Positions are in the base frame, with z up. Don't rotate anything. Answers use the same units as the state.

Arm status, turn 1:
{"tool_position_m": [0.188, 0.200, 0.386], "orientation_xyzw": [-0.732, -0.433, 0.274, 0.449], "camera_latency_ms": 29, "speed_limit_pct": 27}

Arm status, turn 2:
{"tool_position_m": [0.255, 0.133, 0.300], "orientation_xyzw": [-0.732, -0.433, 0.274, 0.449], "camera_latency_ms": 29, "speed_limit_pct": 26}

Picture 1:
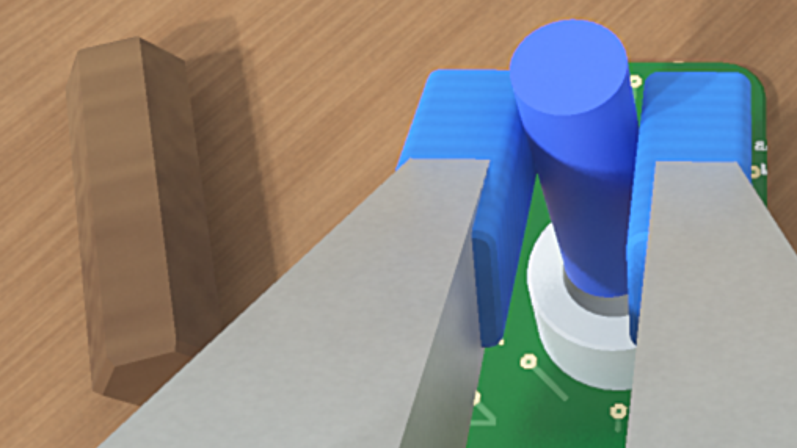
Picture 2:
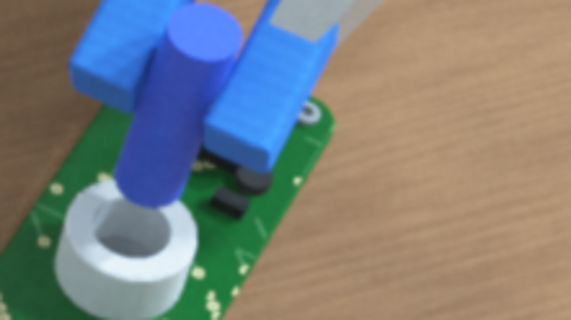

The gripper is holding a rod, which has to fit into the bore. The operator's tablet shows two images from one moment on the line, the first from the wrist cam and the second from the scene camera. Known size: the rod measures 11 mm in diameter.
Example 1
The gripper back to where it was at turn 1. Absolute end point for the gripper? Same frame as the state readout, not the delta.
[0.188, 0.200, 0.386]
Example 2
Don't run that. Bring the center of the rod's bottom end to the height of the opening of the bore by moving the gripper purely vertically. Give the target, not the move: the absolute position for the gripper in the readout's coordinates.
[0.255, 0.133, 0.291]
